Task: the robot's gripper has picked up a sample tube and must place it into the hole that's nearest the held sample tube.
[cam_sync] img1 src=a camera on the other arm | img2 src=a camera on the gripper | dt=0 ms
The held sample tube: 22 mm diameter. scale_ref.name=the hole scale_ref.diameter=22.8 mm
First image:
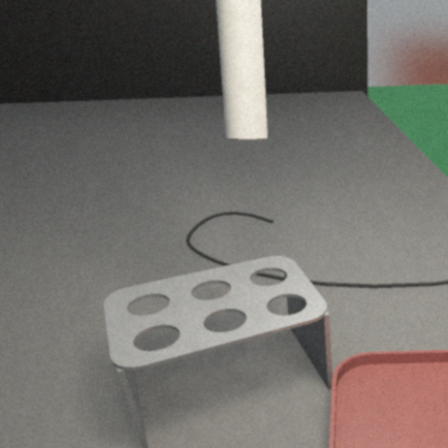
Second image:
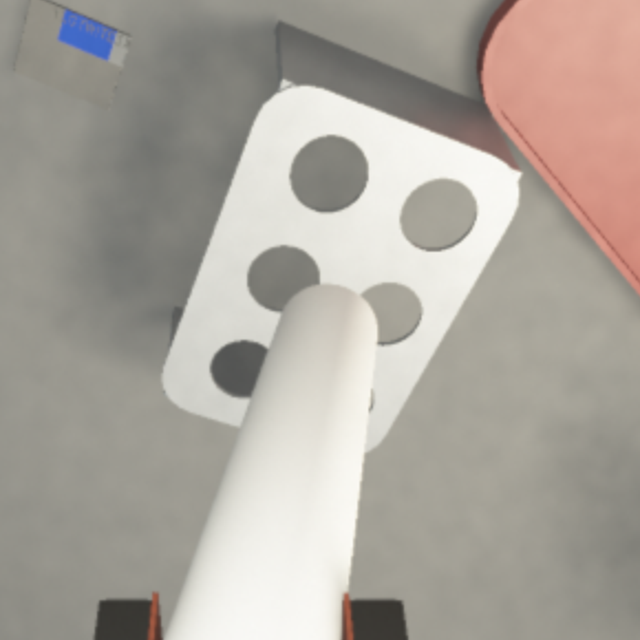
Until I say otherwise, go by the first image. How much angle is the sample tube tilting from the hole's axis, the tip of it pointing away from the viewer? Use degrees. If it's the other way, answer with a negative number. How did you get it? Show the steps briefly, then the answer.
If it were straight, the sample tube would be seen about 74° from end-on
It's seen about 87° from end-on
Its tail end leans 87 - 74 = 13° away from the viewer, so its tip points toward the viewer
Answer: -13

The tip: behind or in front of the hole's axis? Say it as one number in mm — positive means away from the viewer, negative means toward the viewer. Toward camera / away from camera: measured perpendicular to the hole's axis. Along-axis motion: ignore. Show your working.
The first image: tip at (247, 139), hole at (268, 276)
The second image: tip at (327, 330), hole at (329, 175)
Let g be the gap along the axis, d the offset away from the first image's camera, and s the offset to the right in the first image
s ≈ -3.1 mm
In the first image it looks 75.9 mm out along the axis: 0.87 g + 0.5 d = 75.9
In the second image it looks 32.0 mm out along the axis: 0.39 g - 0.65 d - 0.65 s = 32.0
Solving: g = 84.6 mm, d = 4.6 mm
Answer: 4.6

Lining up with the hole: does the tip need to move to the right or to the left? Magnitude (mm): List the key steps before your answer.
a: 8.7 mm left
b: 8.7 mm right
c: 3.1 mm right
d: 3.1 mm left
Tip at (247, 139), hole at (268, 276)
Gap along the axis ≈ 85.0 mm
Pushed straight in, it lands at (263, 273)
Its miss has a component of 5.1 px to the left
Scale that way ≈ 1.64 px/mm
Offset = 5.1 / 1.64 = 3.1 mm
Answer: c

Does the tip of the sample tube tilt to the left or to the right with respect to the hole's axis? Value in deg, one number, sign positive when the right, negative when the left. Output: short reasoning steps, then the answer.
Tip at (247, 139)
50 mm back along its center line: (240, 40)
If it were straight, that would be at (235, 40)
The difference has a component of 5.8 px to the right
At about 2.02 px/mm, that's 5.8 / 2.02 = 2.9 mm
Its tail end leans asin(2.9 / 50) = 3° that way, so its tip points to the left
Answer: -3

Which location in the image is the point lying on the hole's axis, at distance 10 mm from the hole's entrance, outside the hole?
(267, 262)

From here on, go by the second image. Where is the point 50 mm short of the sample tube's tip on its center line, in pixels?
(303, 431)

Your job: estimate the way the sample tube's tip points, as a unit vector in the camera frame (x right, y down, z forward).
[0.16, -0.53, 0.83]

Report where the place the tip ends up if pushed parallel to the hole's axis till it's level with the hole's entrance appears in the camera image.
(310, 175)
